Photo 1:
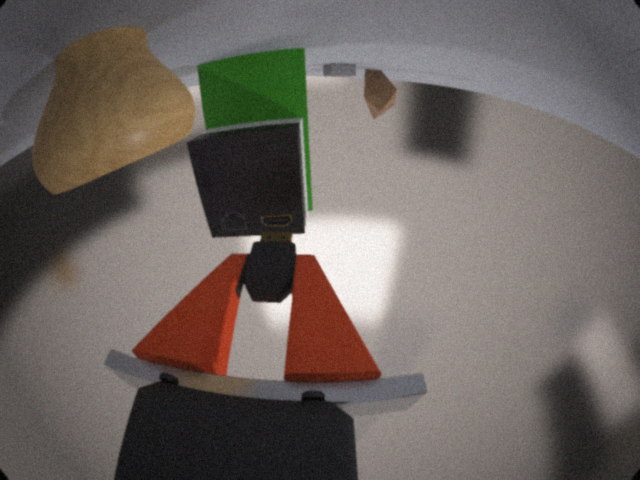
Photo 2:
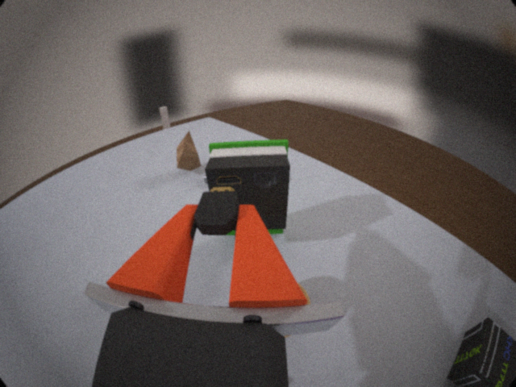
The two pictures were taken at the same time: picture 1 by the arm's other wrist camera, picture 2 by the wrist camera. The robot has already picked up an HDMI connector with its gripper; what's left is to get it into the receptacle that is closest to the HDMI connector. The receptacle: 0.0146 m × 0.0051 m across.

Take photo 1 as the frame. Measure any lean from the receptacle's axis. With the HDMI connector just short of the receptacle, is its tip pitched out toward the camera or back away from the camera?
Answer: Out toward the camera
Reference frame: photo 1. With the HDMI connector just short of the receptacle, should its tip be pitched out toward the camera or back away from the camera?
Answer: Back away from the camera
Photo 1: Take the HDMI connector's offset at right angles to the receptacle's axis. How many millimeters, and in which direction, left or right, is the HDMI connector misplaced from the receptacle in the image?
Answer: 2.2 mm, right
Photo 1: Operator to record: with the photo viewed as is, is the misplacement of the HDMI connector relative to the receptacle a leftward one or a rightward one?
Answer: Rightward
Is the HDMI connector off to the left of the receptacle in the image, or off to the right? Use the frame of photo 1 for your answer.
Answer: It's off to the right.
